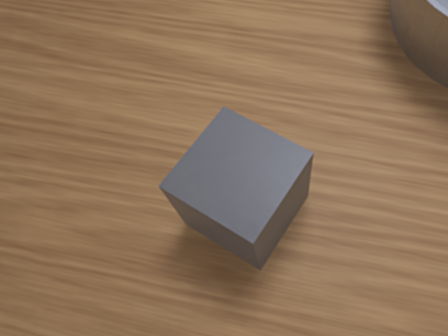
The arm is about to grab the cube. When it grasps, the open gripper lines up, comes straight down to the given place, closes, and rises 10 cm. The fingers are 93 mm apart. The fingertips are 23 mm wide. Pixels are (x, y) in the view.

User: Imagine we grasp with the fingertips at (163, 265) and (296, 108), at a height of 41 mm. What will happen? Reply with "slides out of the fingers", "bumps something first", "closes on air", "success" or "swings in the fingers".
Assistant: success
